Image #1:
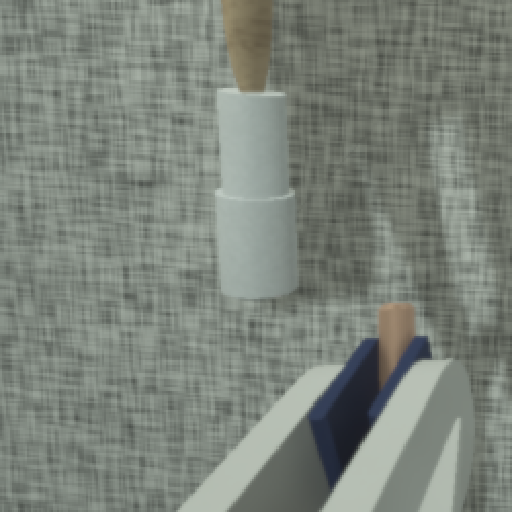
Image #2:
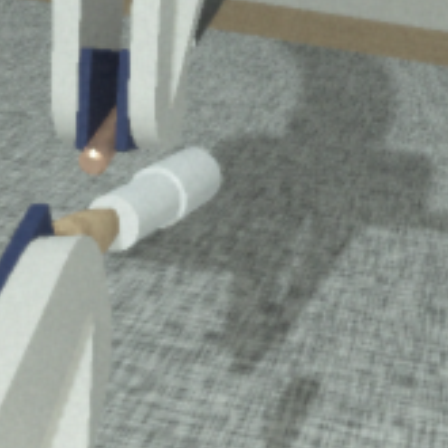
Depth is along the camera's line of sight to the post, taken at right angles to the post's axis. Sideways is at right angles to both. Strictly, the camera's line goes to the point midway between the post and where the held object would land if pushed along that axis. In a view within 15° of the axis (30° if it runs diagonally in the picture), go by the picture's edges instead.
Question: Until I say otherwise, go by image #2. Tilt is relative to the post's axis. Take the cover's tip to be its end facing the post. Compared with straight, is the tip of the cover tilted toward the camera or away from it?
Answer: The tip is tilted 11.2° away from the camera.

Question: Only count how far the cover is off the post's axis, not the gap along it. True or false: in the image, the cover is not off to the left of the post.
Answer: True

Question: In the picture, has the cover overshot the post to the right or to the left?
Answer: It has overshot to the right.

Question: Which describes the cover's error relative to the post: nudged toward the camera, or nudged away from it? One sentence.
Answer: It's nudged toward the camera.

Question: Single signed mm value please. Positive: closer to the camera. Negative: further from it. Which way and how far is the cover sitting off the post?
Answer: 11.0

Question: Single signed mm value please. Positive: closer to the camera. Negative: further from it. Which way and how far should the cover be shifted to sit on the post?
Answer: -11.0

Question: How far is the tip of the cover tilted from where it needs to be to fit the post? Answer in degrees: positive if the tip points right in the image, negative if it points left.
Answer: +16.4°

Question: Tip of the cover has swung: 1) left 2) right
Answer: 2

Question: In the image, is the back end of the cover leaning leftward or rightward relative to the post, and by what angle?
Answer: Leftward, 16.4°
